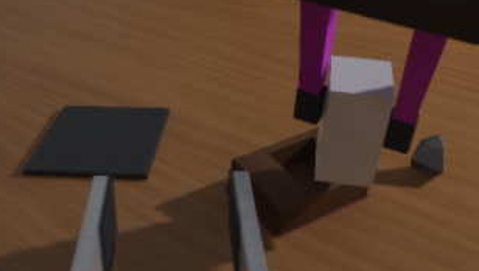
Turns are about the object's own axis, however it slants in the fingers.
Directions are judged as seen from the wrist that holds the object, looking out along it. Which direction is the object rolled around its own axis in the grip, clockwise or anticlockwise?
anticlockwise
